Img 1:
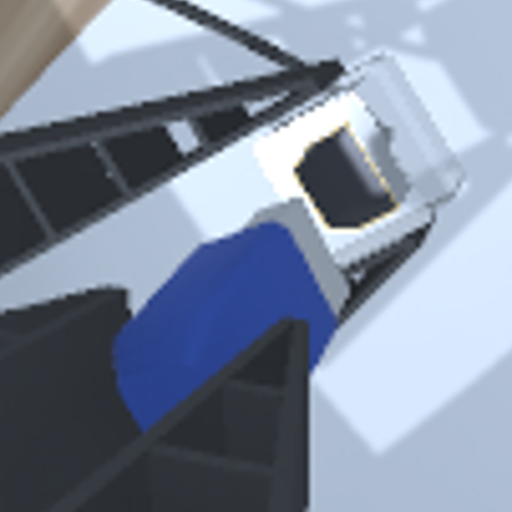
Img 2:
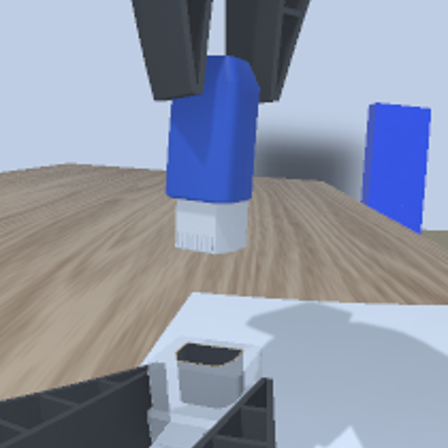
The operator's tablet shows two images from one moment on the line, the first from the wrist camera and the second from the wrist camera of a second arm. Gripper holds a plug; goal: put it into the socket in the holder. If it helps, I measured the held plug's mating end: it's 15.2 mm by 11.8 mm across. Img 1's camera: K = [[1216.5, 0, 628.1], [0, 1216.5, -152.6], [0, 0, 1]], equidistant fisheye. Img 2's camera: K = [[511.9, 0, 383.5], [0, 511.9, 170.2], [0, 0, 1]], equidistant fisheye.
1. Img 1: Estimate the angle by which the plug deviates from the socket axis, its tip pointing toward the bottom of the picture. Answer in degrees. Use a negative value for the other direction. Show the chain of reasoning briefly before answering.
Tip at (290, 255)
30 mm back along its center line: (219, 354)
If it were straight, that would be at (215, 343)
The difference has a component of 10.9 px toward the bottom of the picture
At about 7.77 px/mm, that's 10.9 / 7.77 = 1.4 mm
Its tail end leans asin(1.4 / 30) = 3° that way, so its tip points toward the top of the picture
Answer: -3

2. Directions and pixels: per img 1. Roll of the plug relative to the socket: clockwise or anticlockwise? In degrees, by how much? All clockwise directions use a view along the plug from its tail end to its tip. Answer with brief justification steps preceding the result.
Across its tip, its midline runs from (265, 207) to (314, 302)
Matched to the socket, that would run from (259, 210) to (320, 300)
So it's rolled about 7° clockwise
Answer: clockwise, 7°

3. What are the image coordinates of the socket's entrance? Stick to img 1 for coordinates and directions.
(341, 183)

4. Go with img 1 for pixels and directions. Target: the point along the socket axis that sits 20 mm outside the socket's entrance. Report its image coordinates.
(305, 224)

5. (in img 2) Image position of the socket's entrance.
(206, 354)

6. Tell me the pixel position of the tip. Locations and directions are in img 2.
(207, 247)

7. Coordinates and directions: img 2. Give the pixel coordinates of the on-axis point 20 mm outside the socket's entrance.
(202, 278)

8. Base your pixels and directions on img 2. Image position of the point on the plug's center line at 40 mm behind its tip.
(217, 77)

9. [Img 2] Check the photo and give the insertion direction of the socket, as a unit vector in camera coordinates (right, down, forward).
[-0.03, 1.00, 0.03]

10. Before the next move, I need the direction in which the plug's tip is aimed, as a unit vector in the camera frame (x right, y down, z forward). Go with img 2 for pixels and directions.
[-0.08, 1.00, 0.04]

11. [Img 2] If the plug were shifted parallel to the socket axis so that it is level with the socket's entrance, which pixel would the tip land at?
(211, 356)

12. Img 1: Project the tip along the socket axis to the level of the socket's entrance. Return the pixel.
(341, 195)
